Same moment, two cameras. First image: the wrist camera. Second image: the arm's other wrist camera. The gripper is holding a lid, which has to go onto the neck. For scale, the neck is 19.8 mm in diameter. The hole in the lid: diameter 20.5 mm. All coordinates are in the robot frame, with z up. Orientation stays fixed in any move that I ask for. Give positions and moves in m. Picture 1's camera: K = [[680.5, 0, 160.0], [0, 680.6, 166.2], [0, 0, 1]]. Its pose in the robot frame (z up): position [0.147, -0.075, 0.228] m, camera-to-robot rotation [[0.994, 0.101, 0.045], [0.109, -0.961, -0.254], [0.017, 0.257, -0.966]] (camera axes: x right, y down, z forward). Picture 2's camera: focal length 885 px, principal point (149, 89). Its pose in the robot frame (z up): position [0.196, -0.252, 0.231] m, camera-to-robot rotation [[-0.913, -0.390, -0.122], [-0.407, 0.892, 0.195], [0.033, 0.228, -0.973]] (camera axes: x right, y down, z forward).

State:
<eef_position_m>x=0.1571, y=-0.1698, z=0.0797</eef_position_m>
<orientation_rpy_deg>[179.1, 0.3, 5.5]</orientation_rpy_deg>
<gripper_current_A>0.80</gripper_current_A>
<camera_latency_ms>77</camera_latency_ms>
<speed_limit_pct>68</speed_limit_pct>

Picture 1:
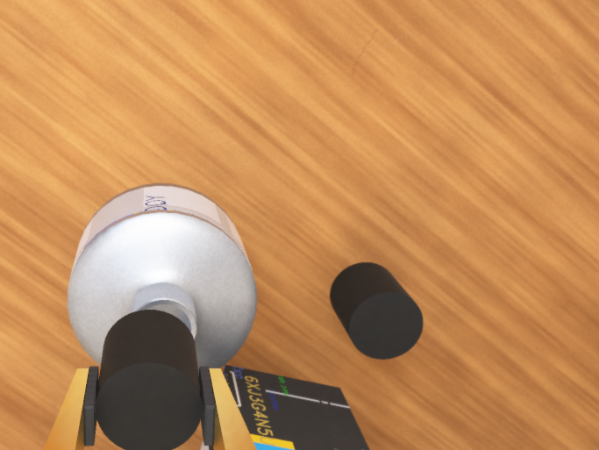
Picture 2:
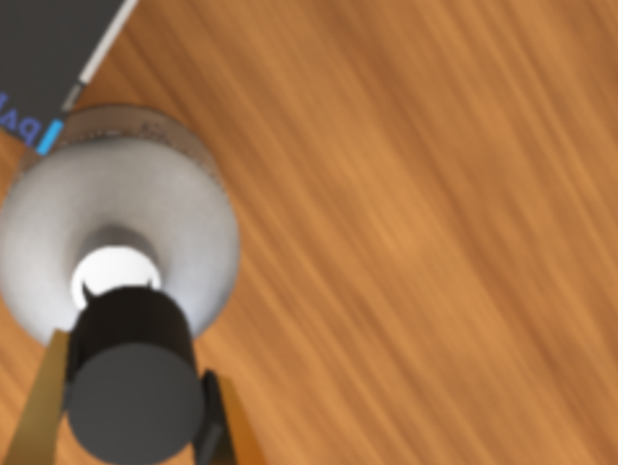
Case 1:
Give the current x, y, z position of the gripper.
x=0.1571, y=-0.1698, z=0.0797
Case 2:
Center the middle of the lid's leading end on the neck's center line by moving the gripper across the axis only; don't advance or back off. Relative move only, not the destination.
x=0.0044, y=-0.0021, z=0.0000
